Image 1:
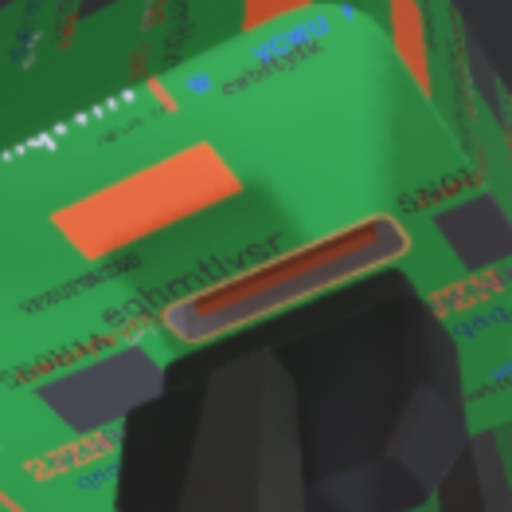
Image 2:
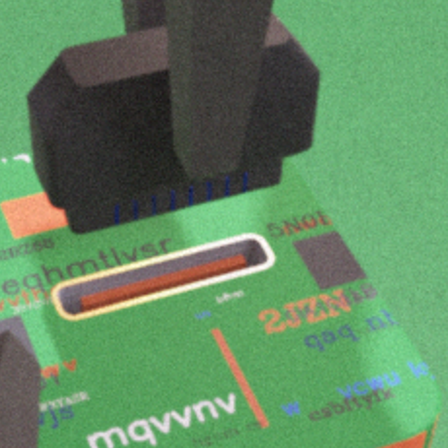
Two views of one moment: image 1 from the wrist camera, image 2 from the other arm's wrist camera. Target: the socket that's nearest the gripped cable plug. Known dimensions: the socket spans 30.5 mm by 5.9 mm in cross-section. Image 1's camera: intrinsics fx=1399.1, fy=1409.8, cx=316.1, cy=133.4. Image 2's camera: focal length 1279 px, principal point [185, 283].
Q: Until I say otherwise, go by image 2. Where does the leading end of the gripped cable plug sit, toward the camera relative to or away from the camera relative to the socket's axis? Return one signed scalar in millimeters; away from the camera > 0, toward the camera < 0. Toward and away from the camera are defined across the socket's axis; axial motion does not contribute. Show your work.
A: Image 2: leading end at [174, 197], socket at [164, 275]
Image 1: leading end at [288, 330], socket at [283, 280]
Let g be the gap along the axis, d the offset away from image 2's camera, and s the offset to the right in image 2
s ≈ 1.3 mm
In image 2 it looks 10.6 mm out along the axis: 0.69 g + 0.73 d = 10.6
In image 1 it looks 5.3 mm out along the axis: 0.7 g - 0.7 d - 0.13 s = 5.3
Solving: g = 11.5 mm, d = 3.7 mm
Final answer: 3.7
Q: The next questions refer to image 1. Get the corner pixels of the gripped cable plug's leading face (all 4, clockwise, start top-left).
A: [159, 363], [397, 262], [422, 294], [186, 392]
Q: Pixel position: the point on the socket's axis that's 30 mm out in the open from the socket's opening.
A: [281, 490]
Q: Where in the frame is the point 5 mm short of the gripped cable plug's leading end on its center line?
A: [288, 364]
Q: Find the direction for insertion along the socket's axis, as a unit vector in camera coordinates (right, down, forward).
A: [-0.01, -0.62, 0.79]
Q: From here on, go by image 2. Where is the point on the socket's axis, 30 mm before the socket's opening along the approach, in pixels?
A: [165, 108]
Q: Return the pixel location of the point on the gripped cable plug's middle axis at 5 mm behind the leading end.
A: [174, 170]
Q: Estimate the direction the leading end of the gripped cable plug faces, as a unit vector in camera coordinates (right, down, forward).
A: [-0.01, 0.68, 0.73]
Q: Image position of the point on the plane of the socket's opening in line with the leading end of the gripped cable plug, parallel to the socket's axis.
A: [173, 257]
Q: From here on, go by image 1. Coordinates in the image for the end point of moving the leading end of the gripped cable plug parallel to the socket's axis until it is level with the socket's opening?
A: [288, 256]
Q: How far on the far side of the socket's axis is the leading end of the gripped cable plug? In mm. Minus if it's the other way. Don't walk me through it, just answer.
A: -3.8
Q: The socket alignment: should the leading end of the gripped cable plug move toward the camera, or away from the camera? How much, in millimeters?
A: Away, 3.8 mm
